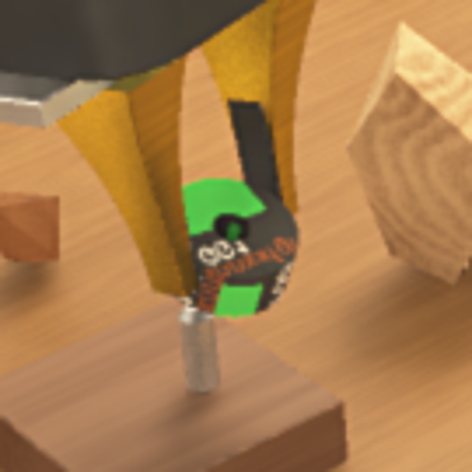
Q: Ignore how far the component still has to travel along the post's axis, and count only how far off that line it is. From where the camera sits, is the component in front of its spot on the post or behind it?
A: in front
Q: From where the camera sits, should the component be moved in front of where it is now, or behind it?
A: behind
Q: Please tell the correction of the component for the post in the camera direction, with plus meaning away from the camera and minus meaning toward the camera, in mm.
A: +5.7 mm
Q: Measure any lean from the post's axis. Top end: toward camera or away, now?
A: toward
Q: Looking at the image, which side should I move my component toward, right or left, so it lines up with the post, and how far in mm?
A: Left, 6.8 mm
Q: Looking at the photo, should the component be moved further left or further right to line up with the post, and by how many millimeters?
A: Further left, 6.8 mm
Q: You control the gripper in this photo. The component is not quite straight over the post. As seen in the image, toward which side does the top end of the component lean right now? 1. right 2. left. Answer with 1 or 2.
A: 1
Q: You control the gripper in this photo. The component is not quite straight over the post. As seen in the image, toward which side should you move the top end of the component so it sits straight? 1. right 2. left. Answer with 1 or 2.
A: 2
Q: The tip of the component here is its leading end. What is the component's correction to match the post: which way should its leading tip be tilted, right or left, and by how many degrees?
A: Right, 15 degrees
